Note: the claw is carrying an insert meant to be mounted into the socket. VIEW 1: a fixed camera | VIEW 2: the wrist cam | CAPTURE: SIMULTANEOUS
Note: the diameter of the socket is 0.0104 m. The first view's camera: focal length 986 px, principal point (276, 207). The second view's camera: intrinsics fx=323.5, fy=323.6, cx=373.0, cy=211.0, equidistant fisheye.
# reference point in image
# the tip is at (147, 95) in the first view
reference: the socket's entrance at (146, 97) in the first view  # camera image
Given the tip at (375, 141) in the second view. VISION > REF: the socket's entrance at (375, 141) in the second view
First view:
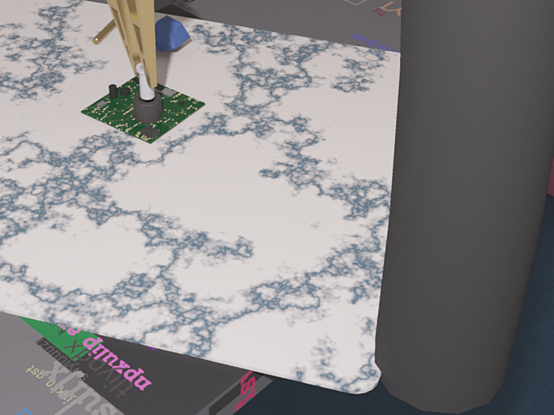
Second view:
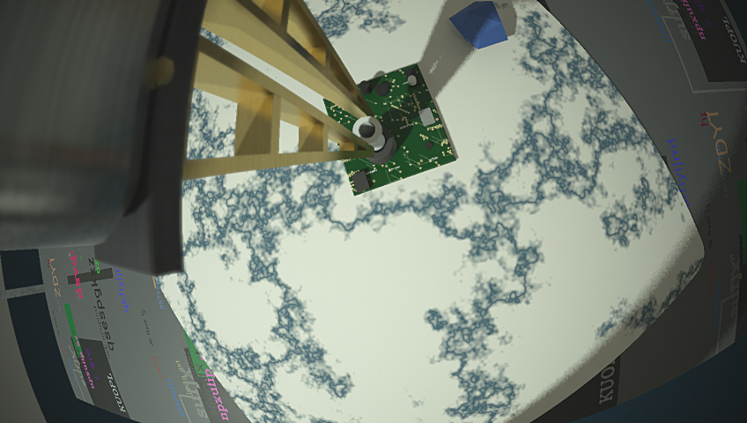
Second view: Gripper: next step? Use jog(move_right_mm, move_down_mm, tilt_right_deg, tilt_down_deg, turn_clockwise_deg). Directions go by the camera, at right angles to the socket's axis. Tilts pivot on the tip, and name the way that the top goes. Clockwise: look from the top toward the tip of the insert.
jog(-0.5, 0.0, 0, 0, 0)
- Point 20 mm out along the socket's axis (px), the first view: (145, 71)
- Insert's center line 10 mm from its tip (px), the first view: (146, 83)
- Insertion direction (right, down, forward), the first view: [-0.03, 0.78, 0.63]
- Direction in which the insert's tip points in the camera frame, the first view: [-0.03, 0.78, 0.63]
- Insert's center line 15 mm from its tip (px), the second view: (370, 133)
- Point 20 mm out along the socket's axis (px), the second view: (367, 131)
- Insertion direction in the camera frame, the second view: [0.17, 0.01, 0.98]
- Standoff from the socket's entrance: 1.4 mm
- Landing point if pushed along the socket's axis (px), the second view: (376, 141)
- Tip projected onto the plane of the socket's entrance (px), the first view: (147, 97)
